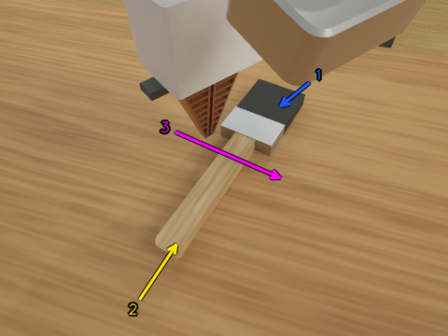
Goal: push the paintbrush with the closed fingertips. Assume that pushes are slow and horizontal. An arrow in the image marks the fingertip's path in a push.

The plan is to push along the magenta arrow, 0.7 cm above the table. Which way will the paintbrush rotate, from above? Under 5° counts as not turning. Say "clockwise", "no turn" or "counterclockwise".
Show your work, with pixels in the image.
The push goes from (176, 132) to (279, 177).
In the image, it goes mostly right.
The center of mass is at (244, 142).
The push's line passes below the center of mass.
Pushing right, below the center of mass, turns it counterclockwise.
Answer: counterclockwise
